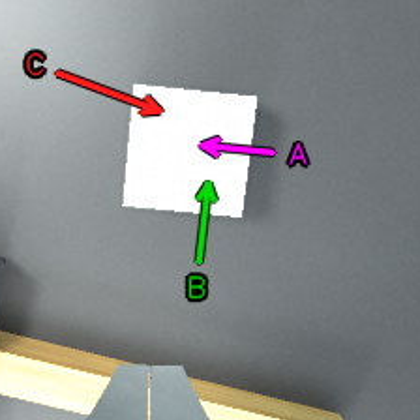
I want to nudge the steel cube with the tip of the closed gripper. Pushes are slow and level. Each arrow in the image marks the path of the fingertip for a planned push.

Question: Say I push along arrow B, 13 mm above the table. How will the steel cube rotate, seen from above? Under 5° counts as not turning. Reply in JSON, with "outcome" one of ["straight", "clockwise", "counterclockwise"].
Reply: {"outcome": "counterclockwise"}
